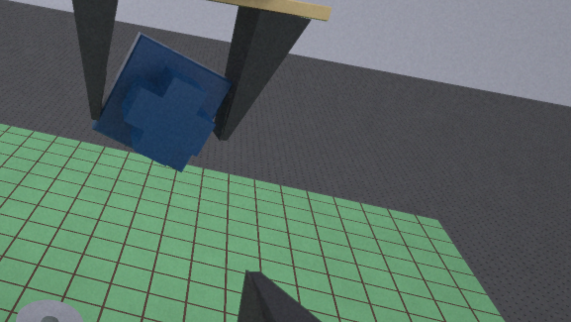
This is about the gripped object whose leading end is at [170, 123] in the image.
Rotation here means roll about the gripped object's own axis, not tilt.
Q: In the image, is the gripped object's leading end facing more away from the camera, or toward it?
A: Toward
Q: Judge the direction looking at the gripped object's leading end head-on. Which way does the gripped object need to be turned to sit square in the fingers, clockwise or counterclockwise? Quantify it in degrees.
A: Counterclockwise, 17.3°
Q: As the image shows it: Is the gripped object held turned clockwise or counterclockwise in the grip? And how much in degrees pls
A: Clockwise, 17.3°
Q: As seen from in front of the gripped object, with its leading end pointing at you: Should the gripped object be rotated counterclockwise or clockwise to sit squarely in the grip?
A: Counterclockwise
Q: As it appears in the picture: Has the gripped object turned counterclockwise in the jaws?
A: No
